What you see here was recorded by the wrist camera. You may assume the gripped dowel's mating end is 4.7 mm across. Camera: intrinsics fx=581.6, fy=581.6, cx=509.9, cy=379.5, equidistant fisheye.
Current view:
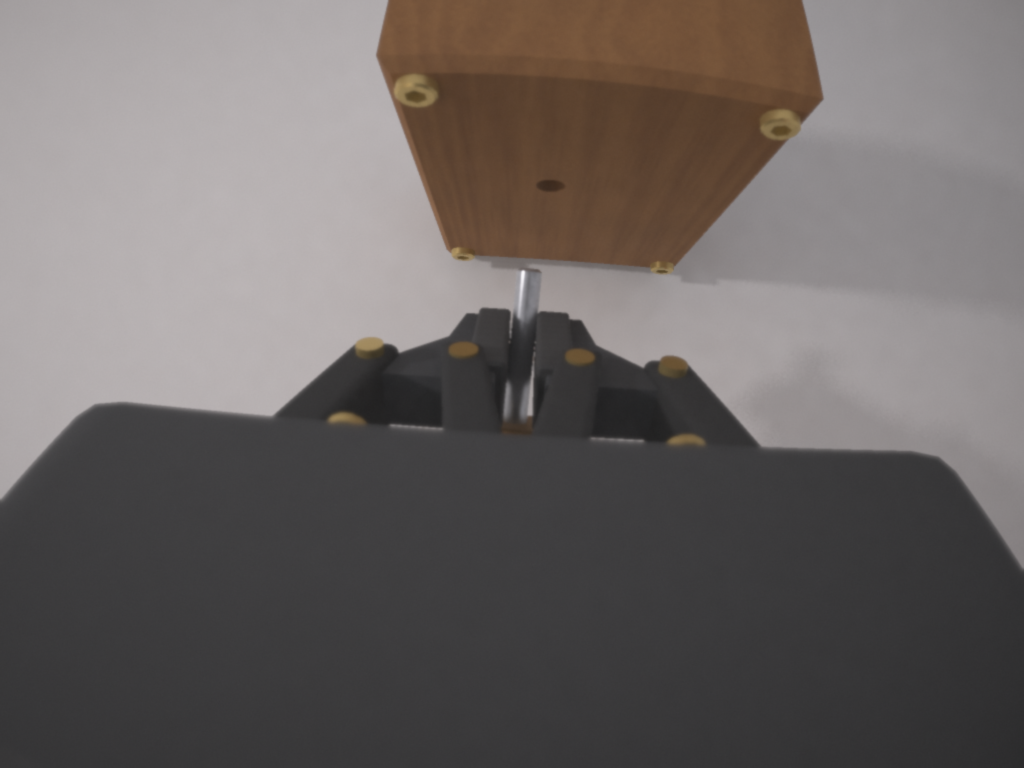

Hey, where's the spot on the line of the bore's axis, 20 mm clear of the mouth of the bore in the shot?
x=546, y=281
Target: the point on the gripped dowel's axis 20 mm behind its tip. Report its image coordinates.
x=519, y=374
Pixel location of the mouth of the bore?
x=550, y=186
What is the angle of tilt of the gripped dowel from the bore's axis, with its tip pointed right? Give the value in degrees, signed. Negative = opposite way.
+2
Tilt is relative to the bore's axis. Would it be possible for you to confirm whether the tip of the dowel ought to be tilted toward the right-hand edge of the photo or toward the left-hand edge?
It ought to be tilted toward the left-hand edge.
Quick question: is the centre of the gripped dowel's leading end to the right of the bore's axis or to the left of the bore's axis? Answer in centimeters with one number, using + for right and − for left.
-0.32
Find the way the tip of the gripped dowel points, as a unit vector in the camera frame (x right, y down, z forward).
[0.10, -0.98, -0.16]
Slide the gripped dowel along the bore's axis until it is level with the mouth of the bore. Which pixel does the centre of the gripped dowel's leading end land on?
x=535, y=178
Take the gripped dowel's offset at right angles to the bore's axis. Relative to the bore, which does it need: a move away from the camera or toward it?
away
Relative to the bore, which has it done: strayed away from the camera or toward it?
toward
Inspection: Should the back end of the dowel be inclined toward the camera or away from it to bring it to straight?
The back end should be inclined 15° toward the camera.
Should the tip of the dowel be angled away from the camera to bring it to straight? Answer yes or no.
yes
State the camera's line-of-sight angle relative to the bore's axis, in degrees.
65°
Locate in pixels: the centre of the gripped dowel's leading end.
x=529, y=268
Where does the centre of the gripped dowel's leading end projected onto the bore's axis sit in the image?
x=546, y=273
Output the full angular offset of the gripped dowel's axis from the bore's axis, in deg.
15°
